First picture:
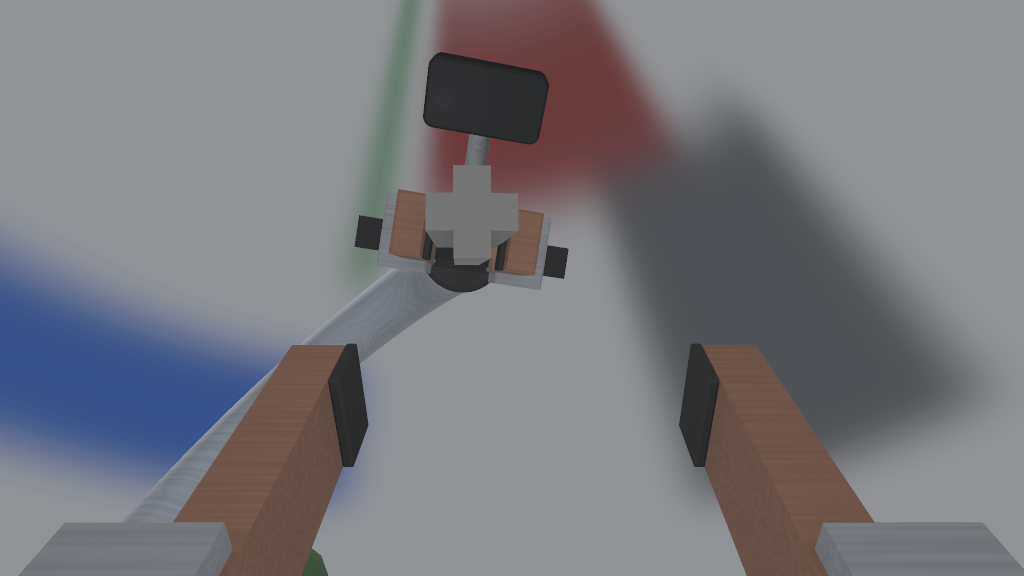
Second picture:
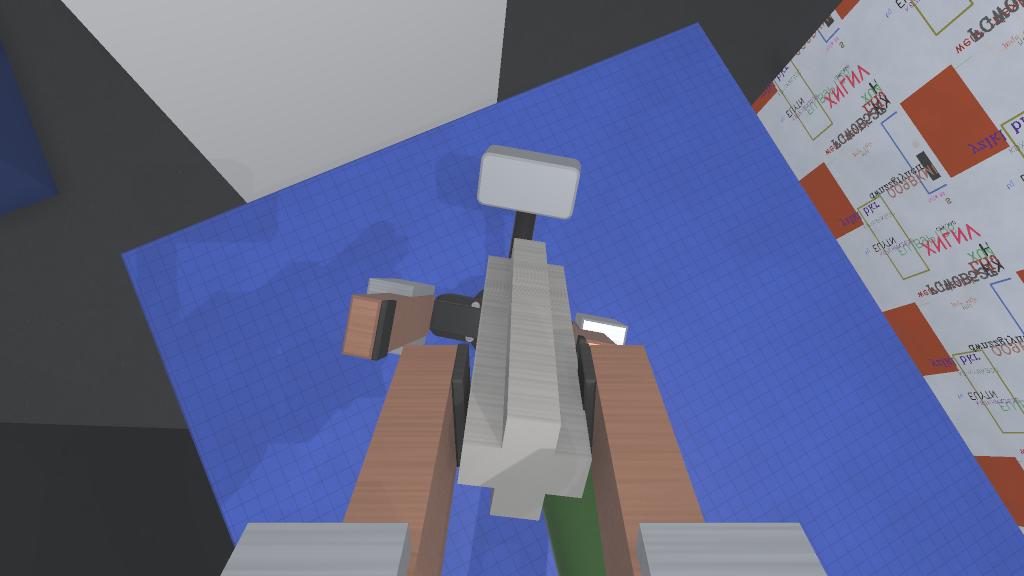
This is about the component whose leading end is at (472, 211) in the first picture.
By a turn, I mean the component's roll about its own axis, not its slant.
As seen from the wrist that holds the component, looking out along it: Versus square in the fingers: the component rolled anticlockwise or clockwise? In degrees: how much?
clockwise, 9°

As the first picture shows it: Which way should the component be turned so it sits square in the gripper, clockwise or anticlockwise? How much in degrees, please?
clockwise, 9°

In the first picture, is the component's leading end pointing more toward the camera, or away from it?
toward
